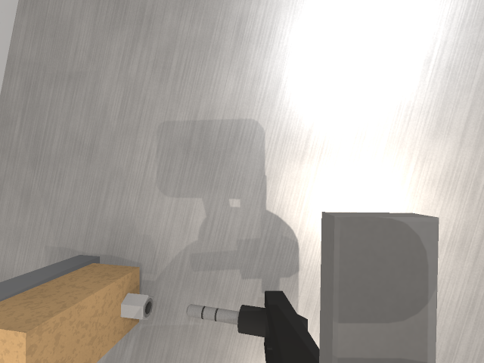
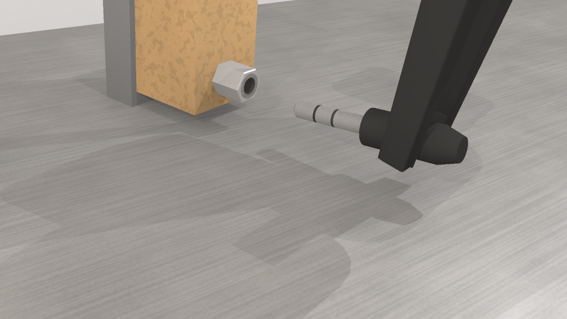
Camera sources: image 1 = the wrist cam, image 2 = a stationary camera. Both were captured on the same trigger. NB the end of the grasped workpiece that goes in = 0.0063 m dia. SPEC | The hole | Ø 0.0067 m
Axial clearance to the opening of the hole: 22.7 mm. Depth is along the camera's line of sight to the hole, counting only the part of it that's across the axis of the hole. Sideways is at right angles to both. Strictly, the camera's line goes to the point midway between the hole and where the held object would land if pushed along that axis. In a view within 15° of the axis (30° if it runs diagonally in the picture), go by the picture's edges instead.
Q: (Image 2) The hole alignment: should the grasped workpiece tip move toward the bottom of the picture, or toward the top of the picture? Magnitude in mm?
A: Up, 1.9 mm
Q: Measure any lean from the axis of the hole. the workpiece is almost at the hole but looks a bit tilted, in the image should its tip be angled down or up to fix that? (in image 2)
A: its tip should be angled up.
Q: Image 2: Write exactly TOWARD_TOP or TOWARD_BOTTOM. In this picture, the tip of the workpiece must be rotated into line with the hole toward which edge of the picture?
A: TOWARD_TOP
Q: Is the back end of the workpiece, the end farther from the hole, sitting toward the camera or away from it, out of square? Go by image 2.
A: Toward the camera
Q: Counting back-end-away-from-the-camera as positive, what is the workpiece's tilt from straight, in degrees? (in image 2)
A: -2 degrees
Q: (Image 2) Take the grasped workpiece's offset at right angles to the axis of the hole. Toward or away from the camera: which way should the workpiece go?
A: Toward the camera
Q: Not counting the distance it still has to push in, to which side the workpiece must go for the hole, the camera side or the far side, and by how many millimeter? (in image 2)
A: To the camera side, 1.0 mm.
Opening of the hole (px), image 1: [148, 307]
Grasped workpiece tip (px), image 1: [188, 310]
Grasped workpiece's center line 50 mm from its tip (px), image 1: [279, 324]
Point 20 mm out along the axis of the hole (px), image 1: [182, 311]
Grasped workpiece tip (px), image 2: [297, 108]
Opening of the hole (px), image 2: [249, 86]
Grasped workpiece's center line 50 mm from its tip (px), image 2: [423, 140]
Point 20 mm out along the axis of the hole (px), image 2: [291, 101]
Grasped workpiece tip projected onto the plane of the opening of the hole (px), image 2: [249, 91]
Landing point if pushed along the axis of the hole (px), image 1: [150, 305]
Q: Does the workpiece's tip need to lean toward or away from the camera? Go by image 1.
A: It needs to lean toward the camera.
